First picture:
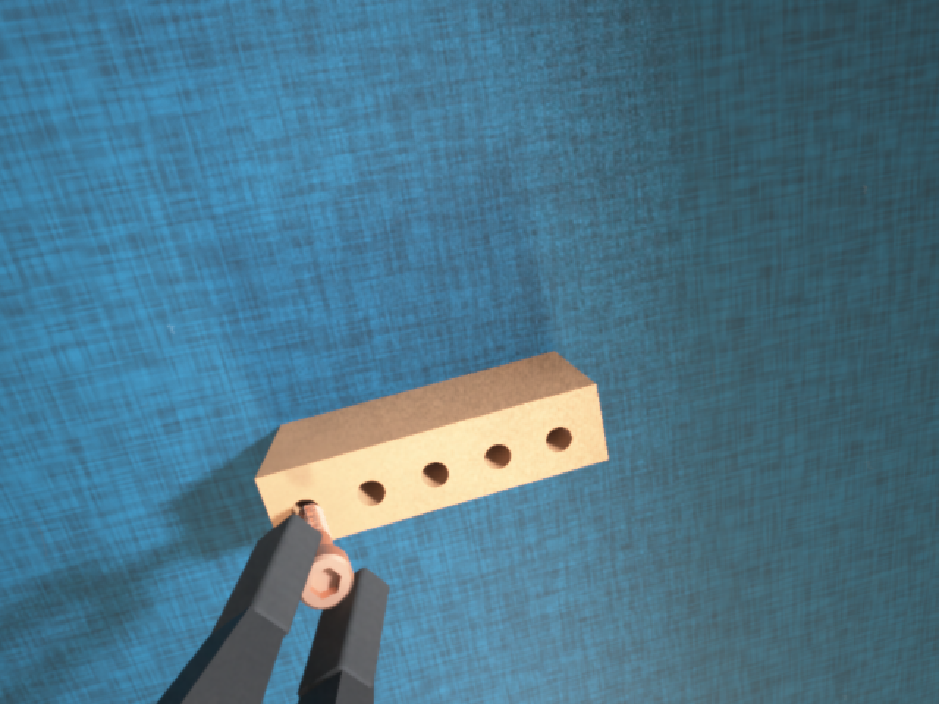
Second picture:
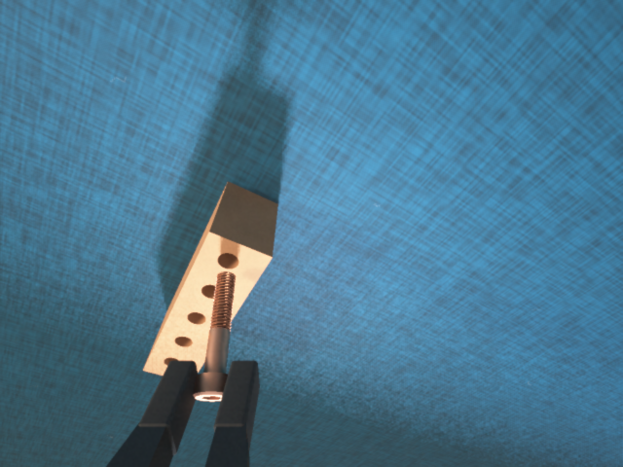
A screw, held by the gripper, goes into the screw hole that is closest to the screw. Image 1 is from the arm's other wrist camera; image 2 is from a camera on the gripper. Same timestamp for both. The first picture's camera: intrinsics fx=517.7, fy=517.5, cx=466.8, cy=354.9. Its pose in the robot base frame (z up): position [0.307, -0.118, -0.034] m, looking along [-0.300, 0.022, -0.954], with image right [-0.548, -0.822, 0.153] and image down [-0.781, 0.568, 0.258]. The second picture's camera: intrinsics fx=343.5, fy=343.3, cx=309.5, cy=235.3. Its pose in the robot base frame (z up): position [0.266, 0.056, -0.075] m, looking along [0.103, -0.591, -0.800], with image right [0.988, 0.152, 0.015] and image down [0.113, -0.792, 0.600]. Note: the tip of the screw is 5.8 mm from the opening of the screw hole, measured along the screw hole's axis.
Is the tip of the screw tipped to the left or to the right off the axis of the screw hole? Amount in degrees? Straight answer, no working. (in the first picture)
8 deg left

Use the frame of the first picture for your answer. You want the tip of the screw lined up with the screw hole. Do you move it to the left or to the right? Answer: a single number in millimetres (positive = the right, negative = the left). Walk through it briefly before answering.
Tip at [310, 516], screw hole at [306, 511]
Gap along the axis ≈ 5.8 mm
Pushed straight in, it lands at [313, 505]
Its miss has a component of 5.3 px to the right
Scale that way ≈ 3.24 px/mm
Offset = 5.3 / 3.24 = 1.6 mm
Answer: -1.6

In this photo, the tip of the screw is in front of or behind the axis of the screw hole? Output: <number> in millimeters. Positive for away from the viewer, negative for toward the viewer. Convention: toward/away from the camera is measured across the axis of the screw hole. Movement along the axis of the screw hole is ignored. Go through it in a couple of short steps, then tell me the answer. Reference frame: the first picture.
The first picture: tip at [310, 516], screw hole at [306, 511]
The second picture: tip at [226, 275], screw hole at [228, 261]
Let g be the gap along the axis, d the offset away from the first picture's camera, and s the offset to the right in the first picture
s ≈ 1.7 mm
In the first picture it looks 1.0 mm out along the axis: 0.53 g + 0.85 d - 0.01 s = 1.0
In the second picture it looks 6.1 mm out along the axis: 0.68 g - 0.47 d + 0.56 s = 6.1
Solving: g = 5.9 mm, d = -2.5 mm
Answer: -2.5

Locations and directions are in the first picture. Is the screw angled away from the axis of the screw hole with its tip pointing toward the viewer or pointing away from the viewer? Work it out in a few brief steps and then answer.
Tip at [310, 516]
30 mm back along its center line: [319, 553]
If it were straight, that would be at [294, 582]
The difference has a component of 28.3 px toward the viewer
At about 3.49 px/mm, that's 28.3 / 3.49 = 8.1 mm
Its tail end leans asin(8.1 / 30) = 16° that way, so its tip points away from the viewer
Answer: away

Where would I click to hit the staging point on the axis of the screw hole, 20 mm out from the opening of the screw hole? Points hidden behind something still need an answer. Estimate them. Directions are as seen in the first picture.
[295, 550]

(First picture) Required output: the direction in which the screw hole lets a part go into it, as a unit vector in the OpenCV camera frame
[-0.15, -0.26, 0.95]

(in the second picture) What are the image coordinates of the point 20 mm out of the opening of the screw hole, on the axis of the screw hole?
[219, 295]

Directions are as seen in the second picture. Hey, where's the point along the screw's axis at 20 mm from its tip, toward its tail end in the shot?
[221, 321]

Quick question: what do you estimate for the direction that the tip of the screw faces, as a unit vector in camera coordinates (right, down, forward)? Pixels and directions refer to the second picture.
[-0.03, -0.81, 0.58]

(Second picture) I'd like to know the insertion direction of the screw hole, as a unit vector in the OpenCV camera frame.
[-0.01, -0.60, 0.80]

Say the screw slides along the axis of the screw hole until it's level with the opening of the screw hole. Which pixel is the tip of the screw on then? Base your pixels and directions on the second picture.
[228, 266]

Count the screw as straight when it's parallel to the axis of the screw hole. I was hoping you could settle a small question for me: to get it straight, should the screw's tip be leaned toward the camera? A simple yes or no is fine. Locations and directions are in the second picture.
No
